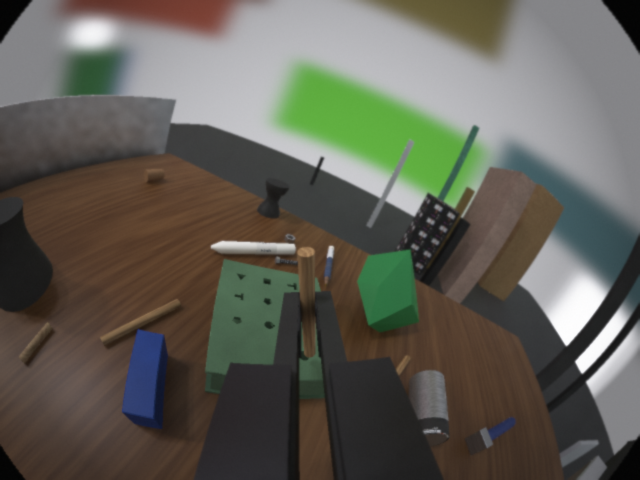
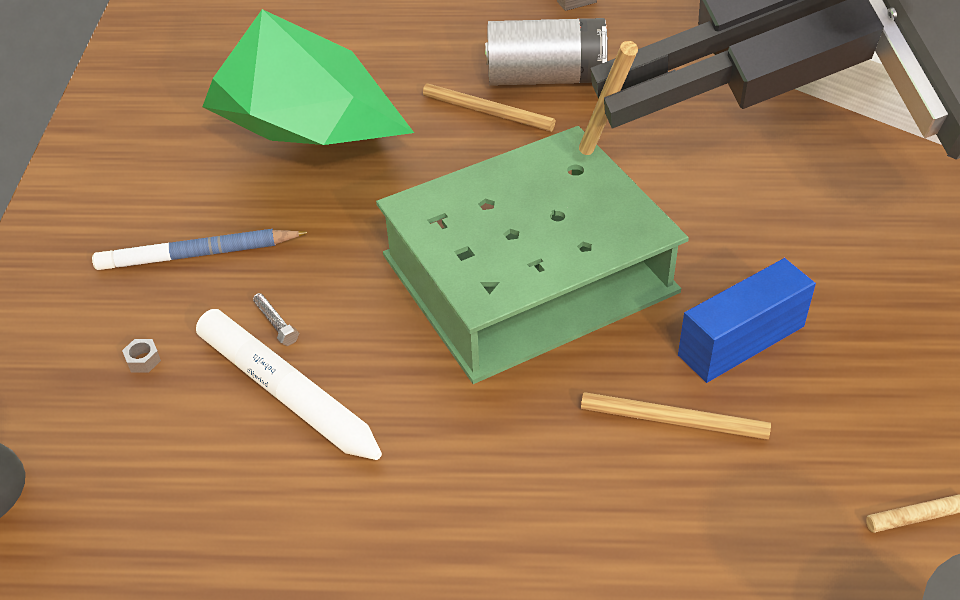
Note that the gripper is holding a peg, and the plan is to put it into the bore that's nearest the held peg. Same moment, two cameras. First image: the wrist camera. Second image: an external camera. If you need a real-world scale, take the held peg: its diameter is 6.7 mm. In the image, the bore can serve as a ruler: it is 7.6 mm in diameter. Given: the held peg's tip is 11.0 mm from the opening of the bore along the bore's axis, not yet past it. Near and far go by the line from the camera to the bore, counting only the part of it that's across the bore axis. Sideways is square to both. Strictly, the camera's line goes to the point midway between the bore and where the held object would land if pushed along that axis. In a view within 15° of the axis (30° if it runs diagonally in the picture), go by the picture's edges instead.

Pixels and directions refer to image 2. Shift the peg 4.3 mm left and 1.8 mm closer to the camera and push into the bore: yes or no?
No. Swing the peg's tail end 11.2 deg left and 18.9 deg farther from the camera, pivoting on its tip. Then make that move, and push it straight in.
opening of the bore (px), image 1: (303, 355)
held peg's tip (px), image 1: (309, 352)
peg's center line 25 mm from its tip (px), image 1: (308, 328)
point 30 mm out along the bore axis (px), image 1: (321, 328)
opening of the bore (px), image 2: (575, 170)
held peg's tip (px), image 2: (586, 148)
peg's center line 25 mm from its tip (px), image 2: (599, 117)
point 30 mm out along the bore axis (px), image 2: (577, 115)
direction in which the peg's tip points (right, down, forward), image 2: [-0.14, 0.40, 0.91]
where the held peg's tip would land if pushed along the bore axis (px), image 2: (585, 167)
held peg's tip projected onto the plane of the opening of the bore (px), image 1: (303, 361)
